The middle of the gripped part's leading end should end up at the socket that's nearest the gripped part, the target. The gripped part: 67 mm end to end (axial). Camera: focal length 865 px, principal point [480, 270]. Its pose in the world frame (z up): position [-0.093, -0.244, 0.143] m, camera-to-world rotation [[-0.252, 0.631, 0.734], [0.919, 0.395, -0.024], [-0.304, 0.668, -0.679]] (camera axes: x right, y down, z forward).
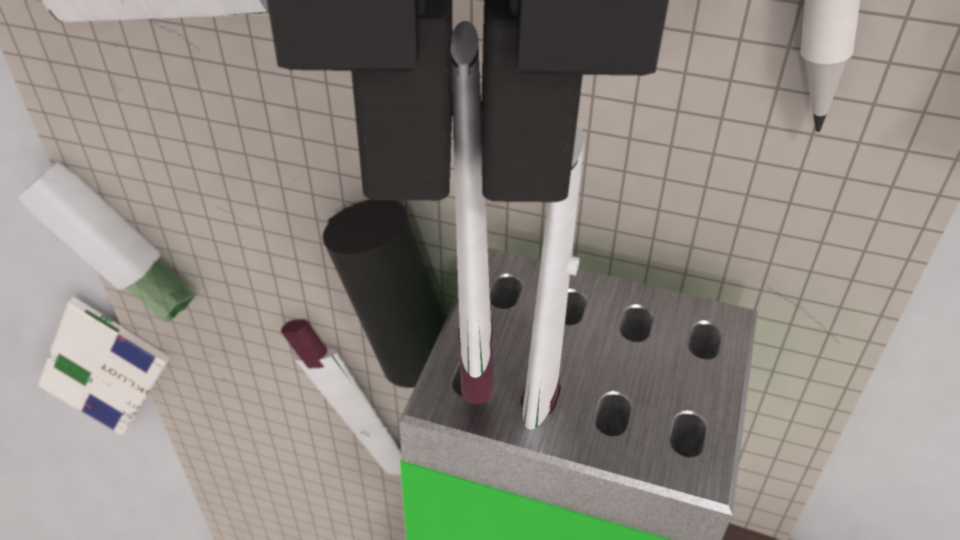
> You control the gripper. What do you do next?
Swing the gripped part's rear end 2° right, pivoting on its tip. Roll it 17° clockwise, as seen from its rear end. Move the gripped part 1.3 mm left and 5.4 mm away from the camera. Then slide it straight in.
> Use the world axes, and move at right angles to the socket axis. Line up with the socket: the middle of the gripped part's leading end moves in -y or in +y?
-y
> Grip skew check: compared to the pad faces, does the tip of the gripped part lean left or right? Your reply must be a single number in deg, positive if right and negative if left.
2
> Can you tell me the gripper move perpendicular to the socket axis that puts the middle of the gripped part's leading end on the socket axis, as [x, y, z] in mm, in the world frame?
[0.7, -2.7, -4.8]
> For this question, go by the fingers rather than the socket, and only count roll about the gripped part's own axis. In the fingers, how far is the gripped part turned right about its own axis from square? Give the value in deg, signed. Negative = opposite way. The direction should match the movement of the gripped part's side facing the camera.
-1
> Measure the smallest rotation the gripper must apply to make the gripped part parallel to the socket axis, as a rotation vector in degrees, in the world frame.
[0, 0, -3]
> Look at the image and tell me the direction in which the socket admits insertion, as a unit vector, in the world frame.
[0.97, 0.24, 0.00]
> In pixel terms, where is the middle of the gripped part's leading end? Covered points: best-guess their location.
[477, 384]
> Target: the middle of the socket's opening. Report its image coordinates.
[470, 375]
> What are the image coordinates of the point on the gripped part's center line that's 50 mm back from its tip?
[468, 154]
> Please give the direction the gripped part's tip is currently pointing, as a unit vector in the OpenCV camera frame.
[0.02, 0.72, 0.69]
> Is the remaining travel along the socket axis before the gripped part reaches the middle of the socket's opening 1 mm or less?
no
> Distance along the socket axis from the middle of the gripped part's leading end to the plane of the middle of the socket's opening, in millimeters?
4.5 mm
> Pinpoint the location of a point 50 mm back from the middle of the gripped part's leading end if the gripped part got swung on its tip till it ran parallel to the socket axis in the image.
[484, 158]
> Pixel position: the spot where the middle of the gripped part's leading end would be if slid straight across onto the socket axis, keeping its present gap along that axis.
[471, 360]
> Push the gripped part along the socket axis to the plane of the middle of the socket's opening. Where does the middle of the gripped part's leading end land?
[477, 399]
